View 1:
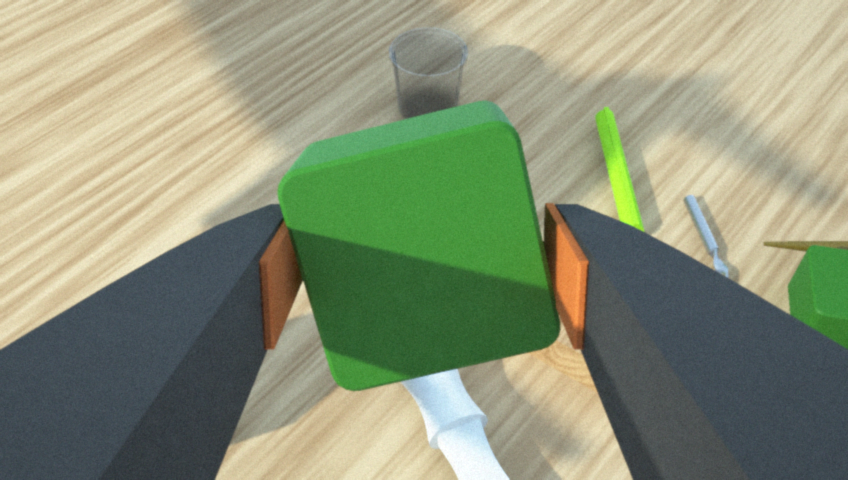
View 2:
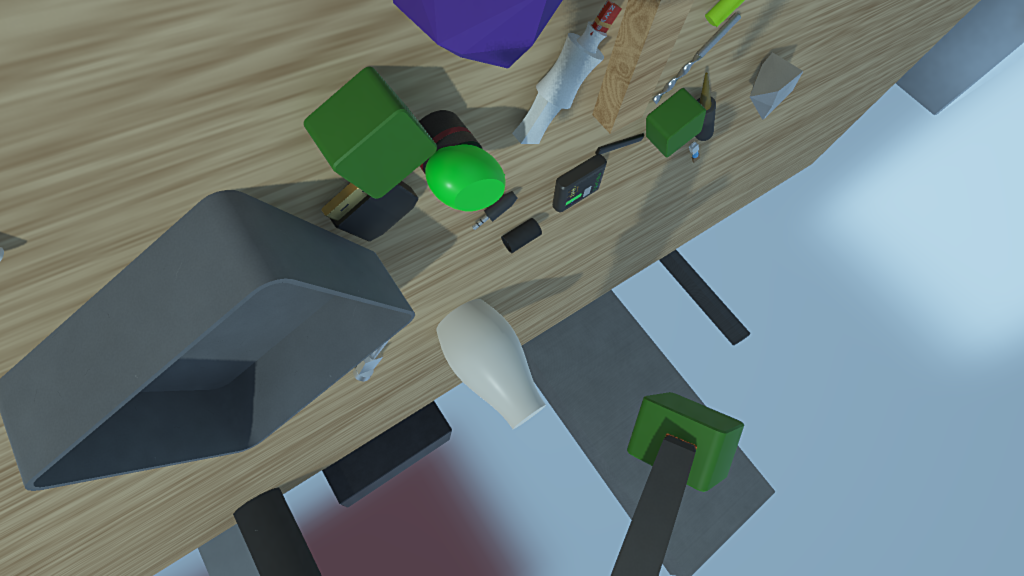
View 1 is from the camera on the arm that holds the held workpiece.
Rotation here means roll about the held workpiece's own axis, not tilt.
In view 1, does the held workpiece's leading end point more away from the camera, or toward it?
Away

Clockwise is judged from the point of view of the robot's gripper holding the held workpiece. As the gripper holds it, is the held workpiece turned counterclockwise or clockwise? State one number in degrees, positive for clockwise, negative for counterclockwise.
-14

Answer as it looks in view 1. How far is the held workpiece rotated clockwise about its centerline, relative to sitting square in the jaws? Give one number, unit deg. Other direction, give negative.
-14
